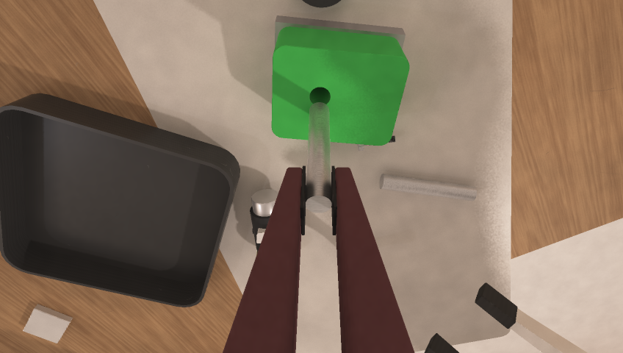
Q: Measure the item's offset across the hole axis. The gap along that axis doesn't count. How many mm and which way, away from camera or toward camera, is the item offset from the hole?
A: 8.2 mm away from the camera.
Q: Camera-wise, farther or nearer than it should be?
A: Farther
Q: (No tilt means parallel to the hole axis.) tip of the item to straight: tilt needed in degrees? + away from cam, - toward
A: +6°
